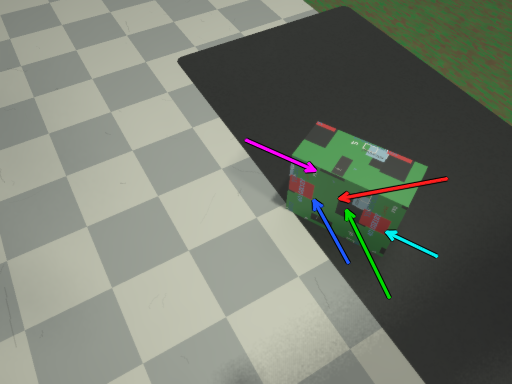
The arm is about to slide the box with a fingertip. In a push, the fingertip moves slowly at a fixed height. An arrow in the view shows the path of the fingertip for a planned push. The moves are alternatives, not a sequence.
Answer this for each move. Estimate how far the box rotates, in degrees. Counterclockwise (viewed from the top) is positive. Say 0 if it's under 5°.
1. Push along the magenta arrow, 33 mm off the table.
0
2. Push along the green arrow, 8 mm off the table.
31
